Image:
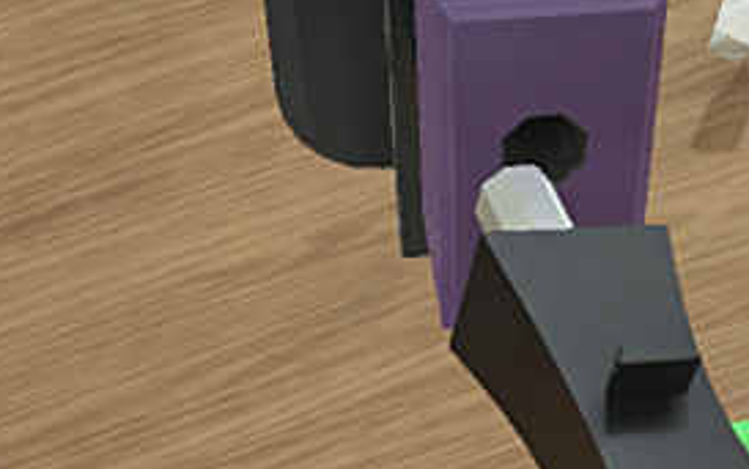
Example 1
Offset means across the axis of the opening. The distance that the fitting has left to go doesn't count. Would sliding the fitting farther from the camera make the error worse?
No

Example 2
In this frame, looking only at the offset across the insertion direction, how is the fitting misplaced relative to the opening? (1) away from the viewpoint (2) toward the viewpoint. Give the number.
2

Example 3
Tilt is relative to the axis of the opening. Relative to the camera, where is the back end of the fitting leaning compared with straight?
Away from the camera

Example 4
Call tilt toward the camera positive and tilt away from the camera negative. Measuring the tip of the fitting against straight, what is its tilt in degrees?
+2°

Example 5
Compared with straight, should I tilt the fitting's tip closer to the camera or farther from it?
Farther from the camera.

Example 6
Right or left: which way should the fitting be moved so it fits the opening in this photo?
right

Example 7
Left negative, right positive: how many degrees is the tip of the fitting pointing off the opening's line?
-11°

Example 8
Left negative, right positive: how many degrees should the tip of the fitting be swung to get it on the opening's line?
11°
